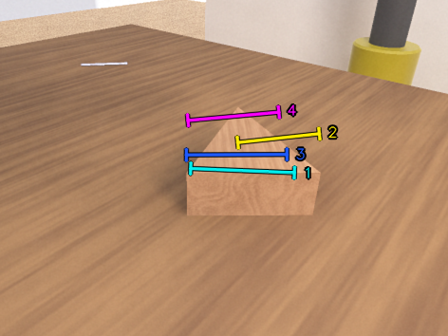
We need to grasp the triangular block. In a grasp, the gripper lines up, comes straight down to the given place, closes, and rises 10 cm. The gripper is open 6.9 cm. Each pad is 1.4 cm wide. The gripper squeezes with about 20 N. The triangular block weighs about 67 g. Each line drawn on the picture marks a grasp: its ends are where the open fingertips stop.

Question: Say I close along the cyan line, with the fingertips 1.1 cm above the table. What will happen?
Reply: It's held firmly, and lifts cleanly.
